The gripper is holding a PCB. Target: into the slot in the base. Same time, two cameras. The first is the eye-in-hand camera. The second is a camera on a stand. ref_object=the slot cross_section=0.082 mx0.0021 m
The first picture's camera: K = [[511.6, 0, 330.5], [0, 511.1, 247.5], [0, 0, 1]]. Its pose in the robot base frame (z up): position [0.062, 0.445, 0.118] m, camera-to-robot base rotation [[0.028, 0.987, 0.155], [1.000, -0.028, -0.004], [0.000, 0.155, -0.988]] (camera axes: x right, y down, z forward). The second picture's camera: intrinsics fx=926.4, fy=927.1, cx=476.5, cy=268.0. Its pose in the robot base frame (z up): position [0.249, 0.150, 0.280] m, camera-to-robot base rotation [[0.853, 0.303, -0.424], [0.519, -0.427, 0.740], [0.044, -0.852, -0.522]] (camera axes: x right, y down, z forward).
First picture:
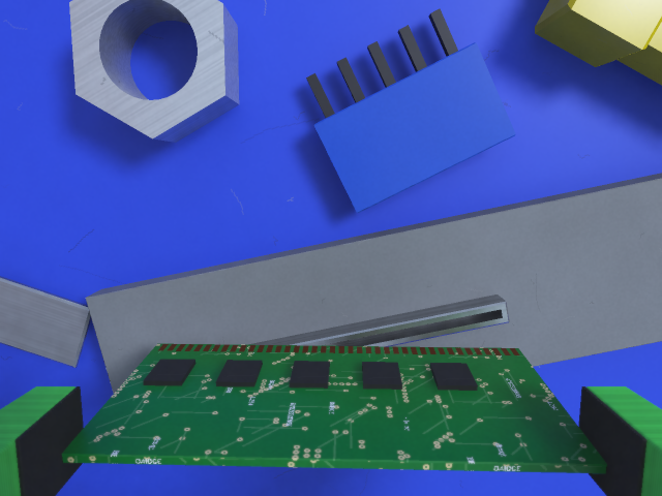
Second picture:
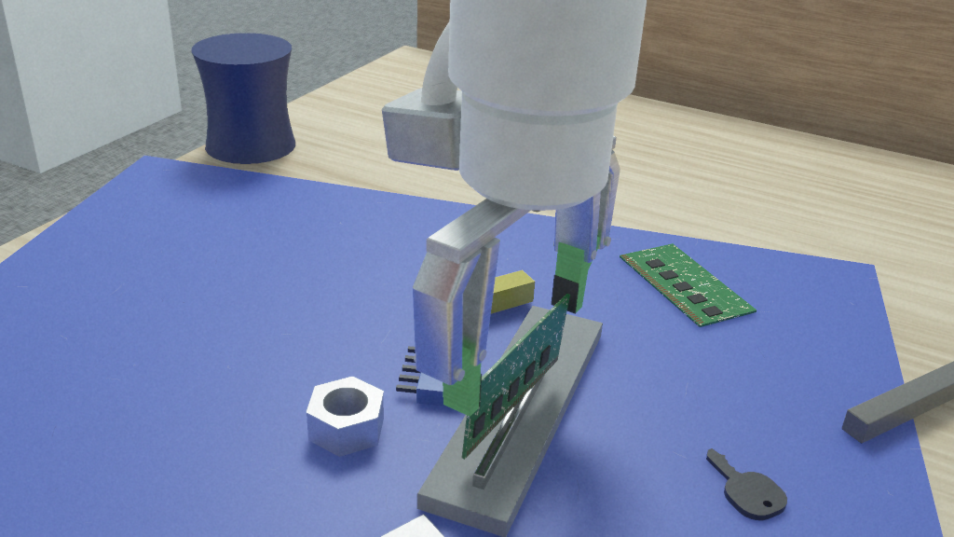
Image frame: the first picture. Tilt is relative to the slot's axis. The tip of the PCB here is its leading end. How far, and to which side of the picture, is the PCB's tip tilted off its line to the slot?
2° to the right
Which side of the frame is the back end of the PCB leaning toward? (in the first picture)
Left
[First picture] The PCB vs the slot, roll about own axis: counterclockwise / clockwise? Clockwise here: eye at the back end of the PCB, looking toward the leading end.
Clockwise
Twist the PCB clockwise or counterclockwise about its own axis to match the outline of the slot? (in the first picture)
Counterclockwise
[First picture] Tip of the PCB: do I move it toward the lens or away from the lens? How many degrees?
Away from the lens, 5°
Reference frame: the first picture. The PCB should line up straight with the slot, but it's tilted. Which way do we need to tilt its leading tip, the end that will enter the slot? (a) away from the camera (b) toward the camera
a
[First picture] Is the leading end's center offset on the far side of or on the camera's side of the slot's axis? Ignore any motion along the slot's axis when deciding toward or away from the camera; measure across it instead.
Camera's side
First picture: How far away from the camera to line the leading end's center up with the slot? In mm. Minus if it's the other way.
1.1
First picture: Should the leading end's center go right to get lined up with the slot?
No
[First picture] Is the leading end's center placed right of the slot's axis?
Yes
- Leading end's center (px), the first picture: (336, 348)
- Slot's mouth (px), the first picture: (327, 348)
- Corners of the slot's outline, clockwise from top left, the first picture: (161, 377), (495, 310), (496, 319), (164, 385)
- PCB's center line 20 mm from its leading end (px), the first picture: (333, 393)
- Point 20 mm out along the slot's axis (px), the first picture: (327, 384)
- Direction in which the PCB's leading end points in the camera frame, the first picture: [0.03, -0.23, 0.97]
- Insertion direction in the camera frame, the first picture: [0.00, -0.16, 0.99]
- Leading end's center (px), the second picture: (512, 406)
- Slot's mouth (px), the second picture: (512, 414)
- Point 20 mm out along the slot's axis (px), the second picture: (515, 379)
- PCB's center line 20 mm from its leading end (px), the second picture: (517, 373)
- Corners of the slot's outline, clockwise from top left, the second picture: (536, 365), (540, 366), (483, 471), (479, 470)
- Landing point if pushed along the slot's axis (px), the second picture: (512, 411)
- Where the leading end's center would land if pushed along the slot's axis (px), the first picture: (335, 344)
